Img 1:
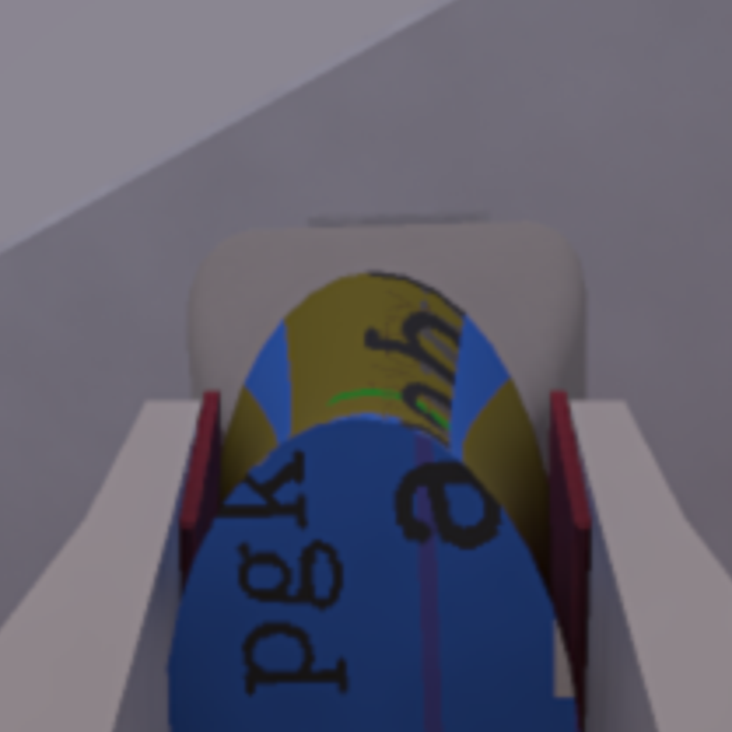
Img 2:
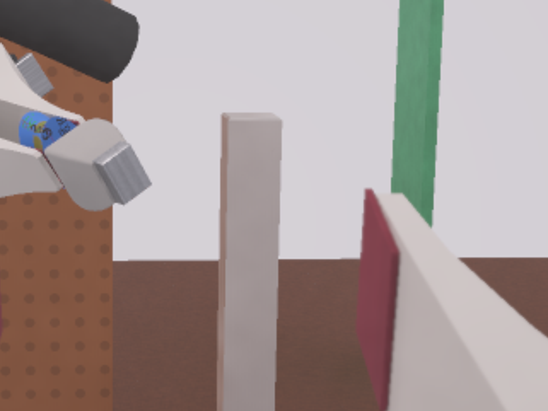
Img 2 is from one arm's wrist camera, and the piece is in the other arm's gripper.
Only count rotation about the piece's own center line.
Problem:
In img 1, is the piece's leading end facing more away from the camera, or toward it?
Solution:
away
